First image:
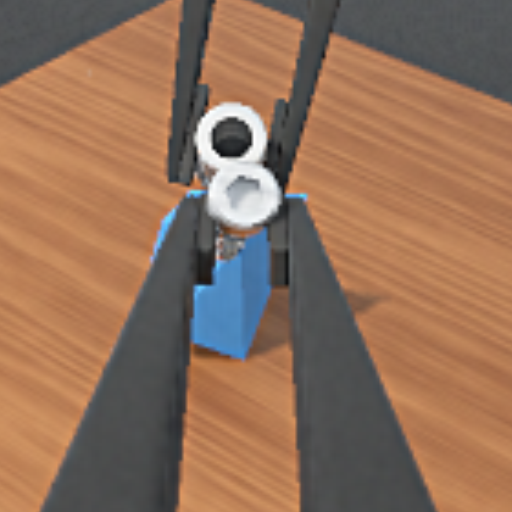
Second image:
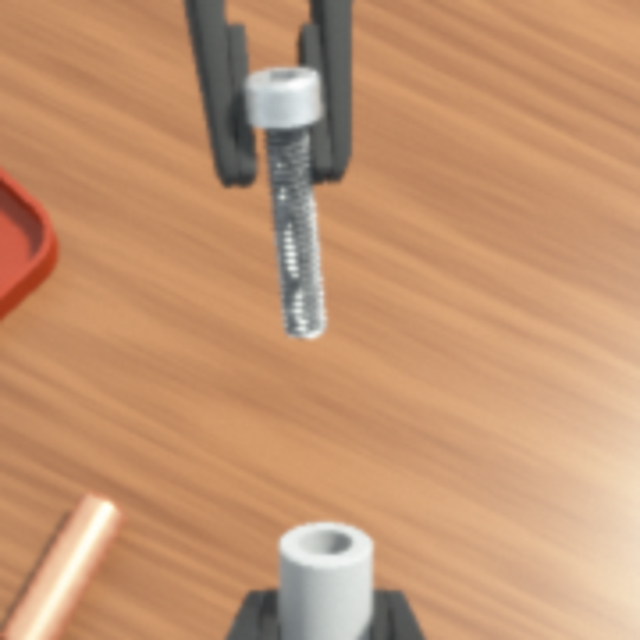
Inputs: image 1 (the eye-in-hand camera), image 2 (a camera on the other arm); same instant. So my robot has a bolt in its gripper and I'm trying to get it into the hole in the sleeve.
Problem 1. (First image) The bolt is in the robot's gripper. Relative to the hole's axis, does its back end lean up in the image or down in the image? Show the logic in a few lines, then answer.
Leading end at [222, 244]
30 mm back along its center line: [242, 200]
If it were straight, that would be at [219, 222]
The difference has a component of 23.0 px up in the image
At about 7.51 px/mm, that's 23.0 / 7.51 = 3.1 mm
Its back end leans asin(3.1 / 30) = 6° that way, so its leading end points down in the image
Answer: up

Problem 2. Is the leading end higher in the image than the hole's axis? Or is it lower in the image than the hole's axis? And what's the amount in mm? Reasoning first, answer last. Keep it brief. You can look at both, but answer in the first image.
Leading end at [222, 244], hole at [231, 138]
Gap along the axis ≈ 22.3 mm
Pushed straight in, it lands at [224, 256]
Its miss has a component of 118.3 px down in the image
Scale that way ≈ 5.69 px/mm
Offset = 118.3 / 5.69 = 20.8 mm
Answer: lower, 20.8 mm

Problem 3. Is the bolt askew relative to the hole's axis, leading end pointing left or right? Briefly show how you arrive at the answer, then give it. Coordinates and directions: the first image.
Leading end at [222, 244]
30 mm back along its center line: [242, 200]
If it were straight, that would be at [219, 222]
The difference has a component of 22.9 px right
At about 7.56 px/mm, that's 22.9 / 7.56 = 3.0 mm
Its back end leans asin(3.0 / 30) = 6° that way, so its leading end points left
Answer: left
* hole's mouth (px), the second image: [325, 542]
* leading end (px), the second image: [304, 330]
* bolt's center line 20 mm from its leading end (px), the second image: [290, 184]
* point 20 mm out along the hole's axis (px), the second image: [325, 398]
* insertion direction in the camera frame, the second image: [0.00, 0.87, 0.49]
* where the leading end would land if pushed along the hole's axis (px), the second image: [306, 479]

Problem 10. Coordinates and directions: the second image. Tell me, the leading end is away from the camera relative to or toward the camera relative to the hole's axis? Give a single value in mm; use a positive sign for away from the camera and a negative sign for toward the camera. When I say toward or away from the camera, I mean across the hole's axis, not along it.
20.6

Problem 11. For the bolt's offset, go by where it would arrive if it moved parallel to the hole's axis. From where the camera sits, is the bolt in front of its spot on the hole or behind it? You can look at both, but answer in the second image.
behind

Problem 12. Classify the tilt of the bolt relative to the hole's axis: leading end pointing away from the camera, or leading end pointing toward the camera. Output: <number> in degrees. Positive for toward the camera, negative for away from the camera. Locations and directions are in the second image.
-7

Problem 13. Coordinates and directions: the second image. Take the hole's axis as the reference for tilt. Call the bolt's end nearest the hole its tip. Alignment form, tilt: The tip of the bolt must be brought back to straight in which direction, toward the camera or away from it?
The tip must be brought back 7° toward the camera.
